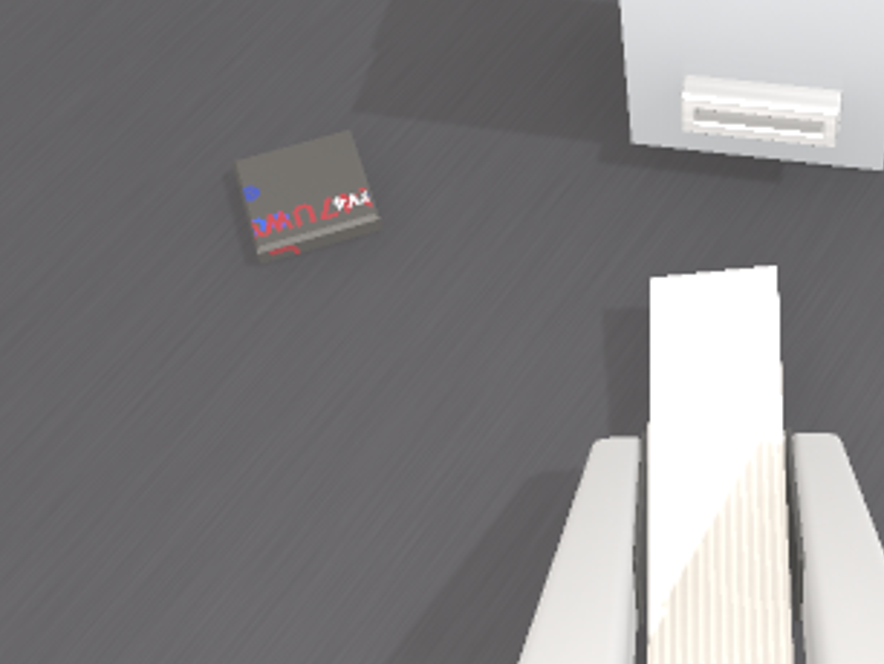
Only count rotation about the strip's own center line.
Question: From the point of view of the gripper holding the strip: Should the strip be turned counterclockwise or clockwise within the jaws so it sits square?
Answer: clockwise
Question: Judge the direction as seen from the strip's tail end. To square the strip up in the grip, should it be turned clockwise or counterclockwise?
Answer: clockwise
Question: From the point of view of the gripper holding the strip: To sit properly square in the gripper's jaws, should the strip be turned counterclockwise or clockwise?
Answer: clockwise
